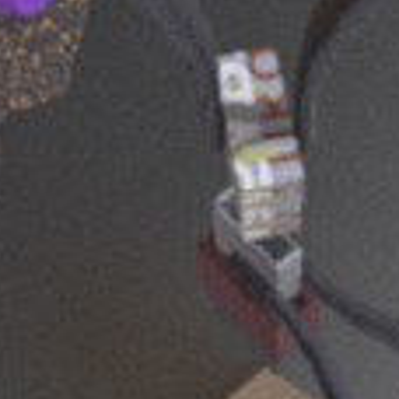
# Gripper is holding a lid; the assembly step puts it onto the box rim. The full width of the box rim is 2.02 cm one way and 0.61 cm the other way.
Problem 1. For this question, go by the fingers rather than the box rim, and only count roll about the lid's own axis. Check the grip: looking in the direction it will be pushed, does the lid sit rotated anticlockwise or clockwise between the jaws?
It sits rotated anticlockwise between the jaws.
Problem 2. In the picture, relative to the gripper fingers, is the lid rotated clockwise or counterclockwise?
It's rotated counterclockwise.
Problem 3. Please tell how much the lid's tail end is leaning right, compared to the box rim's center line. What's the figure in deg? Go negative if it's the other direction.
0
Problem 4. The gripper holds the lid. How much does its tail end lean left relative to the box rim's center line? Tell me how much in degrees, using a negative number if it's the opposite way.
0
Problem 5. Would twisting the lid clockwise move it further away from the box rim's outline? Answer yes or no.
Yes
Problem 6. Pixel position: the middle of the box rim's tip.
[256, 226]
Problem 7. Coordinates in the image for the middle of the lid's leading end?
[258, 174]
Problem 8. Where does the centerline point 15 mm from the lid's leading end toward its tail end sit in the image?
[257, 138]
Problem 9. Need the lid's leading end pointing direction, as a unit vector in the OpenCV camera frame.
[0.01, 0.32, 0.95]
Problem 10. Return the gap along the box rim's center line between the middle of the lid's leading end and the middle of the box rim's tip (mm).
23
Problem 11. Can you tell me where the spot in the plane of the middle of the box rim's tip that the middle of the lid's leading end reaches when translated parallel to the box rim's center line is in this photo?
[258, 226]
